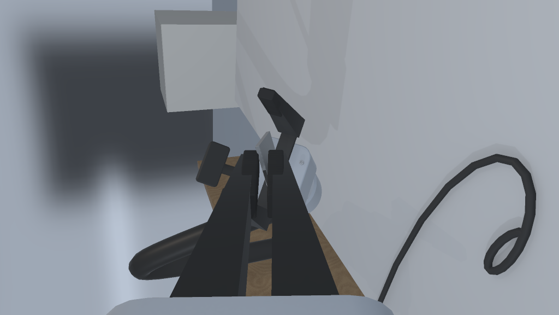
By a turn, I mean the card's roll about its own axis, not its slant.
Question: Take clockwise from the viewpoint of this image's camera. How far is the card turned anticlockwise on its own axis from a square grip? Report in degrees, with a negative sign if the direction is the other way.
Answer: 15
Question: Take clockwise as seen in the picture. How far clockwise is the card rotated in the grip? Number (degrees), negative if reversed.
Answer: -15
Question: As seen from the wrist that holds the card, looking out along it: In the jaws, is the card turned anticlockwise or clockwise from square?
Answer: anticlockwise
